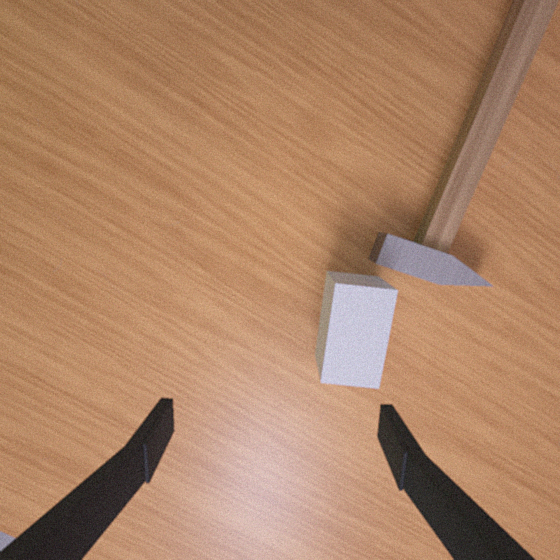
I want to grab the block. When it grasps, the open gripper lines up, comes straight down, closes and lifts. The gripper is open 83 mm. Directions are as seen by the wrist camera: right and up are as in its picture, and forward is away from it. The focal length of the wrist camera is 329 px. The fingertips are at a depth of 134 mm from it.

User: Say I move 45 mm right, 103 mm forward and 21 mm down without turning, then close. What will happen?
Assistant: The fingers miss it, and close on air.

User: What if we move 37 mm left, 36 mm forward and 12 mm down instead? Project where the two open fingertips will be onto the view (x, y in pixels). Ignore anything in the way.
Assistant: (125, 409) and (286, 414)

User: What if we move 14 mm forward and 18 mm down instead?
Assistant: (184, 441) and (369, 446)

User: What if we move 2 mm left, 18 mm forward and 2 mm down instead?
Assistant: (183, 403) and (363, 408)

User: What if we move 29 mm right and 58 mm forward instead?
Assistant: (256, 373) and (399, 378)
